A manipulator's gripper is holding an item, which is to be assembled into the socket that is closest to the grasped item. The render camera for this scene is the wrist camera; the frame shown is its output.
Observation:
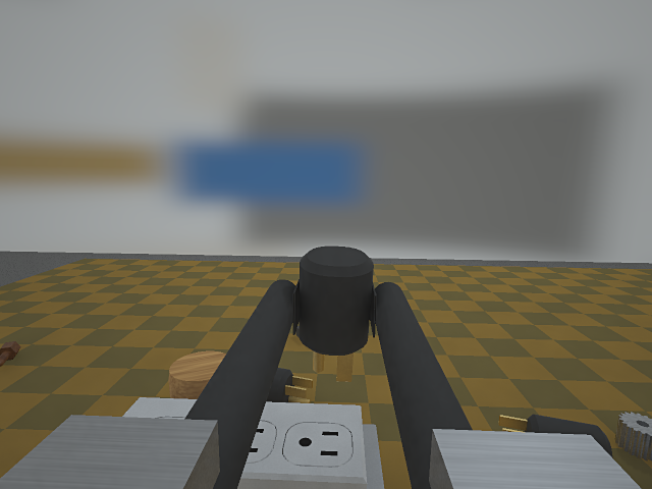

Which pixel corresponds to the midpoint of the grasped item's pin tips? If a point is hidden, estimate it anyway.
(331, 370)
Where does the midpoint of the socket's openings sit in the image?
(318, 442)
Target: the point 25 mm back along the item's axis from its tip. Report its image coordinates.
(334, 319)
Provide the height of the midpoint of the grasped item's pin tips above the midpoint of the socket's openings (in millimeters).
35.7
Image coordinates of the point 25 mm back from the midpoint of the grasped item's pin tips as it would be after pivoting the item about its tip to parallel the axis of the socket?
(332, 315)
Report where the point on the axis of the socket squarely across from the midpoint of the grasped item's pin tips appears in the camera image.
(318, 369)
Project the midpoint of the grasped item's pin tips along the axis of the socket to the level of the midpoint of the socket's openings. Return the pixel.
(330, 444)
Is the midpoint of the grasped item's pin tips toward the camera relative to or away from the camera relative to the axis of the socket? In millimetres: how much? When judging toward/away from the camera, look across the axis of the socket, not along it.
0.9 mm toward
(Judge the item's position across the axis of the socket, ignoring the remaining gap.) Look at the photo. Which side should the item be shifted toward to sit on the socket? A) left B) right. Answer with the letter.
A
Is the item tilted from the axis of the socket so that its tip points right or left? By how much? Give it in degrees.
1° left
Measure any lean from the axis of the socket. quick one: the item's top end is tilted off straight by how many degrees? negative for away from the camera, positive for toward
+9°
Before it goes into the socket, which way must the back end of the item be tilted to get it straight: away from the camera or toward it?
The back end must be tilted 9° away from the camera.
